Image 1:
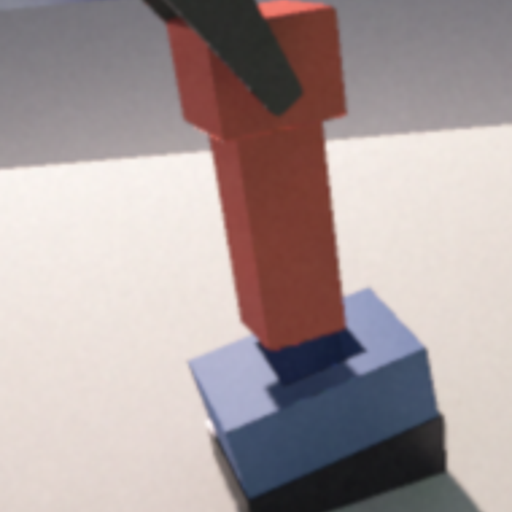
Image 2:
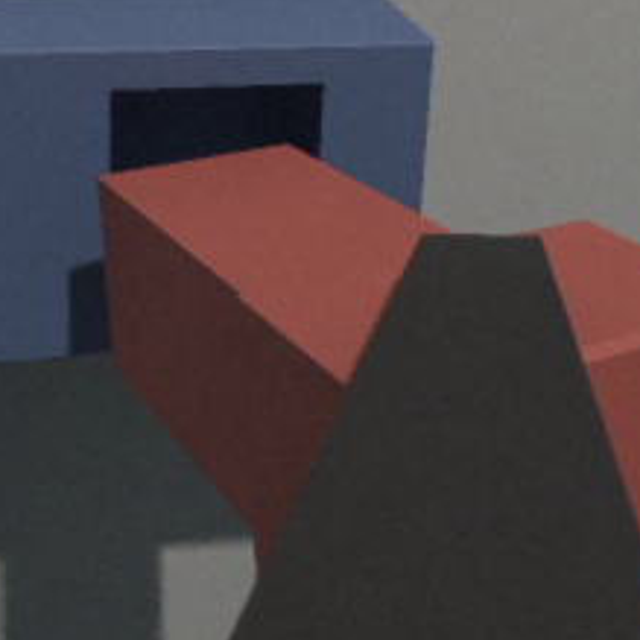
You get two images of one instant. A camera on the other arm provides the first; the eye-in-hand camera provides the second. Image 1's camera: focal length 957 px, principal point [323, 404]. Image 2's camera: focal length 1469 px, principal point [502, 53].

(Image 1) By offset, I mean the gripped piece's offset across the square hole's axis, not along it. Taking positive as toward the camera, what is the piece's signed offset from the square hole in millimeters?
+6 mm
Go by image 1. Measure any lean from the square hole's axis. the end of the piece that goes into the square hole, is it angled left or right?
left
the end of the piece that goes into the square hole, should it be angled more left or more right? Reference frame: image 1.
right
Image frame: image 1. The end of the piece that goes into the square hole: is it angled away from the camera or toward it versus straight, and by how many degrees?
Toward the camera, 9°
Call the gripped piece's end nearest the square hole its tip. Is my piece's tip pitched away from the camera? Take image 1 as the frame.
No.
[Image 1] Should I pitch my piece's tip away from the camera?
Yes.
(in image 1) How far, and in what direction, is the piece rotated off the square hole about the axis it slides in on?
4 degrees counterclockwise
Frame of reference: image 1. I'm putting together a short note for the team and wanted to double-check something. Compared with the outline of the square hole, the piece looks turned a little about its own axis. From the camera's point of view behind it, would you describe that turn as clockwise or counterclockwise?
Counterclockwise
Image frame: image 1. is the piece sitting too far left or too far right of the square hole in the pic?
too far left
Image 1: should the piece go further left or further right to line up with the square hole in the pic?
further right
